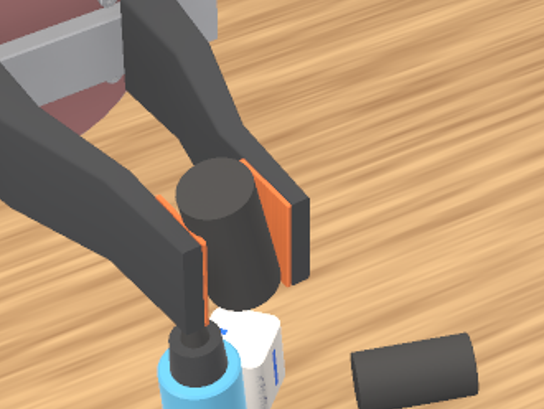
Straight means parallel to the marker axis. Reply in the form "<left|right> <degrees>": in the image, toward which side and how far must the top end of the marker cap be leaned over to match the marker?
right 7

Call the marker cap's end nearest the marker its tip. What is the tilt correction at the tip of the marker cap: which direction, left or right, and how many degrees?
Left, 7°

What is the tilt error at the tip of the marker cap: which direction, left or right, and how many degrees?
Right, 7°

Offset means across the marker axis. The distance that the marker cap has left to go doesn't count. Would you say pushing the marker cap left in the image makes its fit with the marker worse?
No

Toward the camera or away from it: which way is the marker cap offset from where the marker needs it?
Away

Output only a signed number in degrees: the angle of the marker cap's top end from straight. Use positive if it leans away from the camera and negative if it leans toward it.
-5
